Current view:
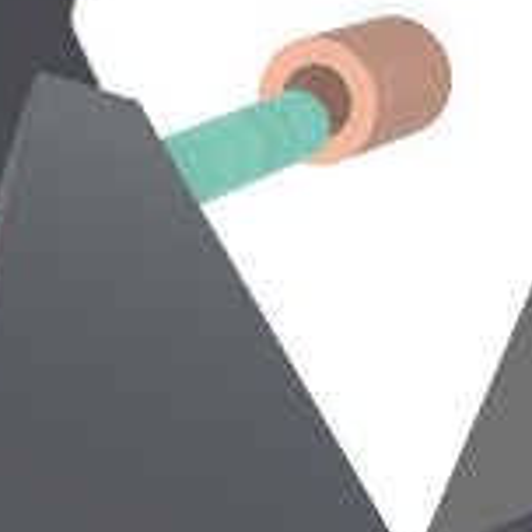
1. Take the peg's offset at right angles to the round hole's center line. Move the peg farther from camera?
Yes
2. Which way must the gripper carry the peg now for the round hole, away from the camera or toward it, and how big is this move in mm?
Away from the camera, 3.8 mm.
